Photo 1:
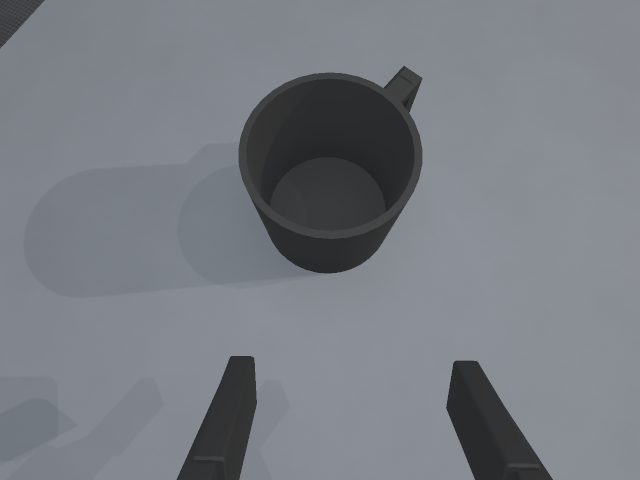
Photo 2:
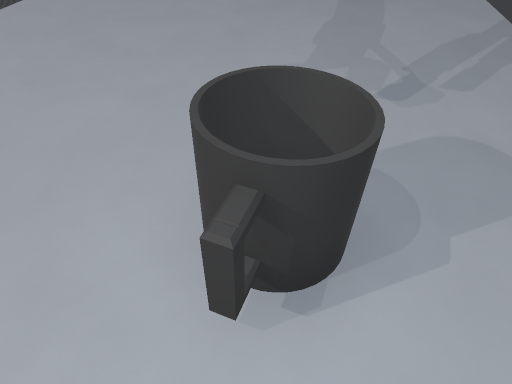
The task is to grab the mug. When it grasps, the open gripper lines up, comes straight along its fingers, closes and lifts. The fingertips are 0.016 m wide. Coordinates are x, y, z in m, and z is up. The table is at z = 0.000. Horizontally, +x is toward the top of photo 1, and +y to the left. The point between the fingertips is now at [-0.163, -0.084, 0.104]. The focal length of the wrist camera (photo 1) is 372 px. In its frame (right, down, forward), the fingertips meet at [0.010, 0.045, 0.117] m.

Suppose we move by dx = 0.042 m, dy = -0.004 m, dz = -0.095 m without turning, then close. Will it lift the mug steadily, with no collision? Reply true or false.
false

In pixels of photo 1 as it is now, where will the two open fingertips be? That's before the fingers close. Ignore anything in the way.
[293, 288] and [396, 290]

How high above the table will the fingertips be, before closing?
0.010 m
